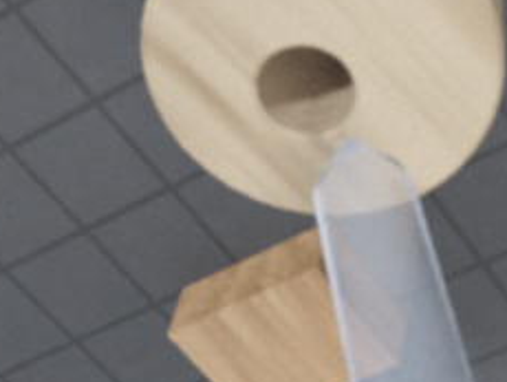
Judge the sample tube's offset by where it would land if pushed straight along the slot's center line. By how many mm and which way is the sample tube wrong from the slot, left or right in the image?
7 mm right
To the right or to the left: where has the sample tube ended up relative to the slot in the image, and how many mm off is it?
To the right, 7 mm
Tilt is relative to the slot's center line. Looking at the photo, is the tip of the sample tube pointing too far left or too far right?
It's pointing too far left.
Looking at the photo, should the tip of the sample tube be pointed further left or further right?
It should be pointed further right.
